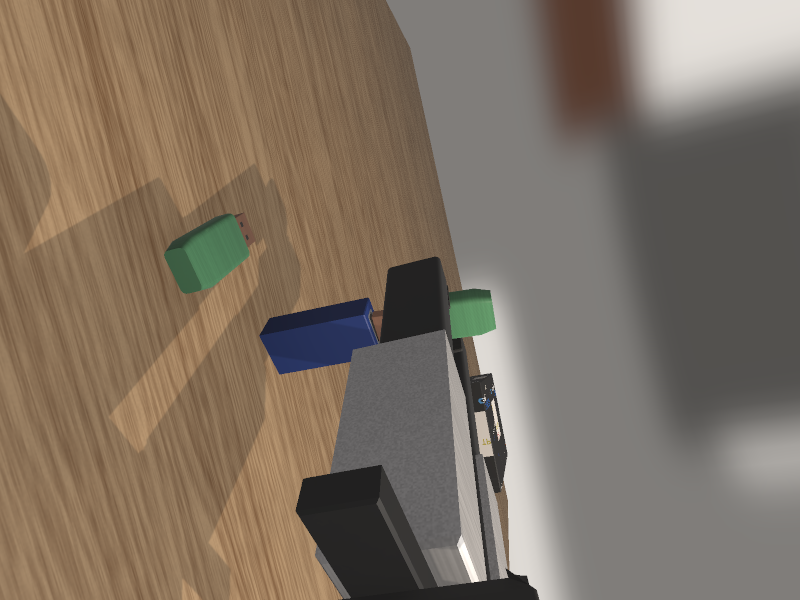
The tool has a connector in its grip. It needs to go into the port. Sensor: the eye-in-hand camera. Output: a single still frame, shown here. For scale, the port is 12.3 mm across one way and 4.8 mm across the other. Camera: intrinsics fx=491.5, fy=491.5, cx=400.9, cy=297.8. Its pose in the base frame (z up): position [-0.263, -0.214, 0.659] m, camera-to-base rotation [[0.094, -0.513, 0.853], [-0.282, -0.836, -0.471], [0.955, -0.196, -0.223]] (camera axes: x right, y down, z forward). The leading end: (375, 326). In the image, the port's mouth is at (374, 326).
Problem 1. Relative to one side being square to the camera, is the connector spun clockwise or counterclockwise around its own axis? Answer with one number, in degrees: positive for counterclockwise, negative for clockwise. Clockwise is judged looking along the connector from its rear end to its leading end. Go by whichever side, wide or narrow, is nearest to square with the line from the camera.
34

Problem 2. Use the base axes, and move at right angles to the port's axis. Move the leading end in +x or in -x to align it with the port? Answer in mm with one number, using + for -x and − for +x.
0.1

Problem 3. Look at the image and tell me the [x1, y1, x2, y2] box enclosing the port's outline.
[369, 311, 380, 342]

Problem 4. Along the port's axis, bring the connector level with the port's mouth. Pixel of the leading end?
(374, 326)

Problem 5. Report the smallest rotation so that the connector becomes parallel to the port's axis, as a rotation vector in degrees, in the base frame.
[-3, 0, 0]

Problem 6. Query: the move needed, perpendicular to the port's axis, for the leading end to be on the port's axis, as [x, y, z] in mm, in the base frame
[-0.1, 0.0, 0.0]

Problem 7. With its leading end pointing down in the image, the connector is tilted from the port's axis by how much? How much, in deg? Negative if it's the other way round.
-3

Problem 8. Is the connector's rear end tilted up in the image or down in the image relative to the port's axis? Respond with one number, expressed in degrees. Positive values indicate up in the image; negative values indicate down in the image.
-3

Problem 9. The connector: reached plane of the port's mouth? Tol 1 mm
Yes

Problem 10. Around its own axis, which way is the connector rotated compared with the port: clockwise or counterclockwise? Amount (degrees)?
2° counterclockwise

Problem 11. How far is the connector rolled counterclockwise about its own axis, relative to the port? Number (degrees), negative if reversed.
2

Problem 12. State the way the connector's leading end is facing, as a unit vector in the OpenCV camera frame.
[-0.97, 0.15, 0.20]
